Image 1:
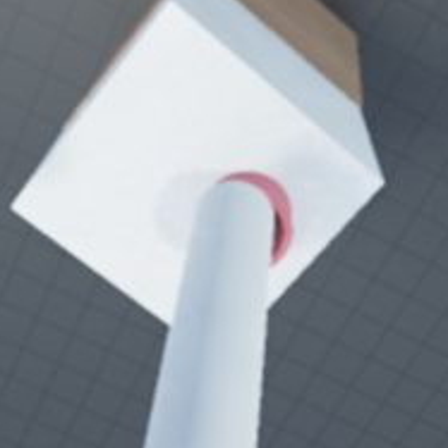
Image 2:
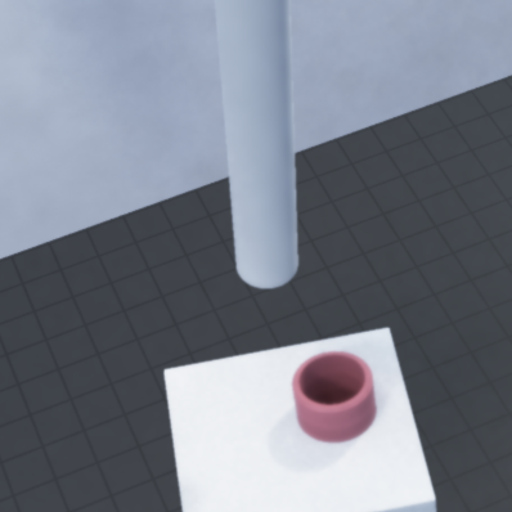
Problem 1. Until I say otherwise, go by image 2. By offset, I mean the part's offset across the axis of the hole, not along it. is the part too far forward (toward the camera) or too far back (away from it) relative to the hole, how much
too far back, 6.5 mm
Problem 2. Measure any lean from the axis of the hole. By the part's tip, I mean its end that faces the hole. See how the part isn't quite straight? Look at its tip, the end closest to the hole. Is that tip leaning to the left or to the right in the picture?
Left
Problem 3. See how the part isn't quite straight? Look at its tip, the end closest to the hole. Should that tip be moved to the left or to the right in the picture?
Right
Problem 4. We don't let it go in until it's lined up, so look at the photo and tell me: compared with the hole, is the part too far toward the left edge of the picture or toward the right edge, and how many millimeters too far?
Toward the left edge, 7.3 mm
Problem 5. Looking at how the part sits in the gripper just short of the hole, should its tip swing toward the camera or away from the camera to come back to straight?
Its tip should swing 8° toward the camera.
